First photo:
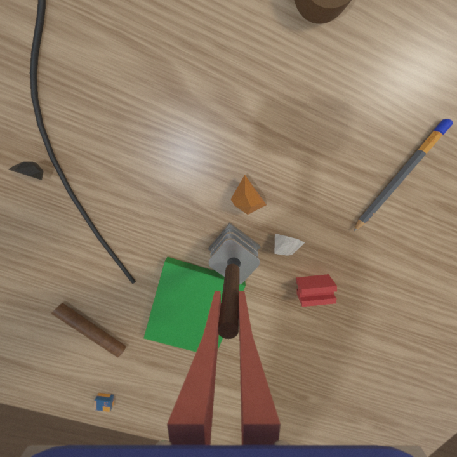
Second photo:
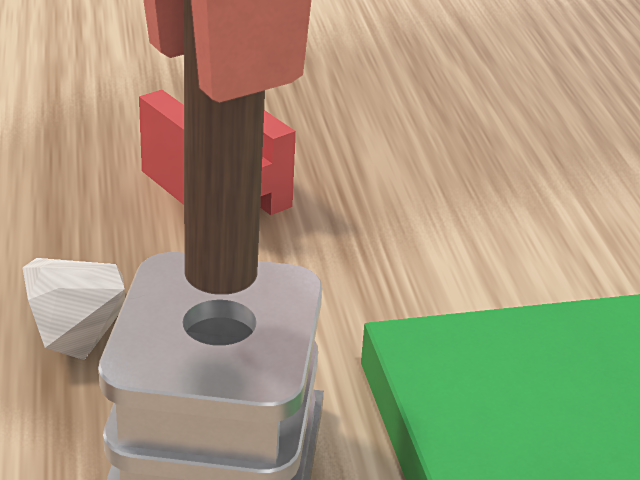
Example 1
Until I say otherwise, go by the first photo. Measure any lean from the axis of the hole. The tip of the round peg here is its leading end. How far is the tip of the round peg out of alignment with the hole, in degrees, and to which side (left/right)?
2 degrees, right
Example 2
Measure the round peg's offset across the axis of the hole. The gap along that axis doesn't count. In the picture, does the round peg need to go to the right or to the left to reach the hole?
It needs to go to the right.
